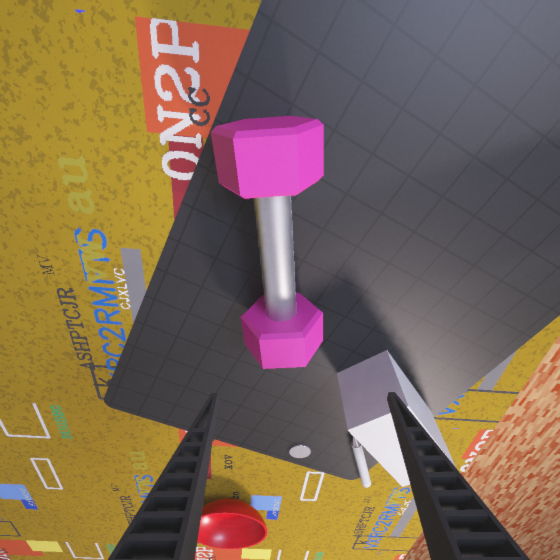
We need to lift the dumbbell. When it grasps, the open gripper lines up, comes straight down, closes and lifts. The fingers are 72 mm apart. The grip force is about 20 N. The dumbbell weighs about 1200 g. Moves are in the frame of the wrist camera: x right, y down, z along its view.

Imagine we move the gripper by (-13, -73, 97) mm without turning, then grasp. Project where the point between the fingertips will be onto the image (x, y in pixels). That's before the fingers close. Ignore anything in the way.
(275, 247)

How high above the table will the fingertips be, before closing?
22 mm

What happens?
It's held firmly, and lifts cleanly.
